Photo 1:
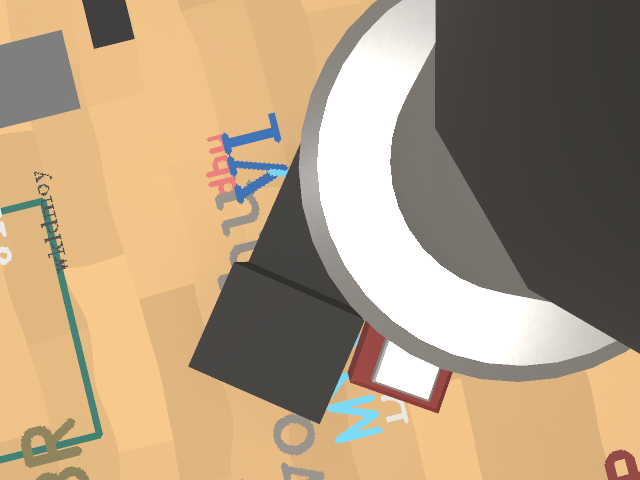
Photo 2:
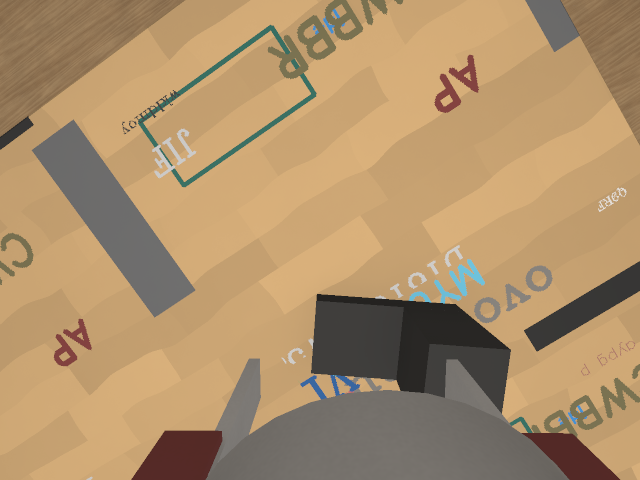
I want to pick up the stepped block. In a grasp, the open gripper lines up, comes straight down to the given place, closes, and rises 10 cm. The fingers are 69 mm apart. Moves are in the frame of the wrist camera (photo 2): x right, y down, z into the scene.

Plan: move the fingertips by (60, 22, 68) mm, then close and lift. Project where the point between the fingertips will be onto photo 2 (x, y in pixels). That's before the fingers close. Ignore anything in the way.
(447, 369)

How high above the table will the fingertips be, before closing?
49 mm

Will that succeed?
Yes
